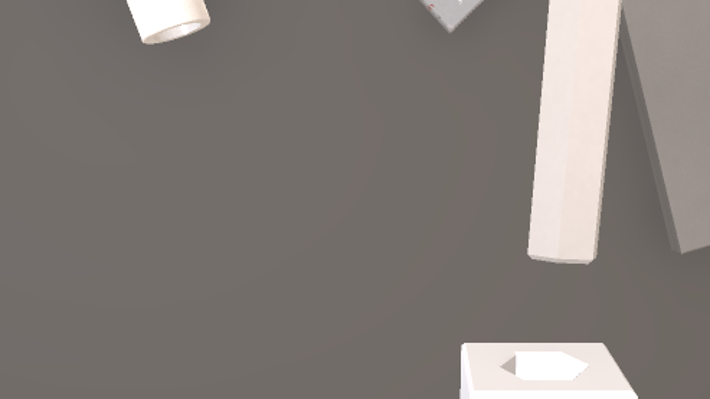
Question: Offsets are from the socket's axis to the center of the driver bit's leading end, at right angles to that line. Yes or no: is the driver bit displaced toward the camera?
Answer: No
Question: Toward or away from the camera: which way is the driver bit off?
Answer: Away from the camera
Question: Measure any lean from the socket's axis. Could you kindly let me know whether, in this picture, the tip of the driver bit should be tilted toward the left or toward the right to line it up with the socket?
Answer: The tip should be tilted toward the right.
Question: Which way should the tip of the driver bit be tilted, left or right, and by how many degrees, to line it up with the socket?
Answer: Right, 2.2 degrees
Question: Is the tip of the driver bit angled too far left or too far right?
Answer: Too far left
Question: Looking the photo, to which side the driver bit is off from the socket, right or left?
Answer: Right
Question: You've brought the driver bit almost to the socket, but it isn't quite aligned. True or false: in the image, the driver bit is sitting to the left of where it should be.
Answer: False
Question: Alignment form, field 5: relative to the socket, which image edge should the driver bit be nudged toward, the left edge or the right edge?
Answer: Left edge
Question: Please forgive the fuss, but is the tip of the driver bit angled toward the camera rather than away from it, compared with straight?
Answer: Yes
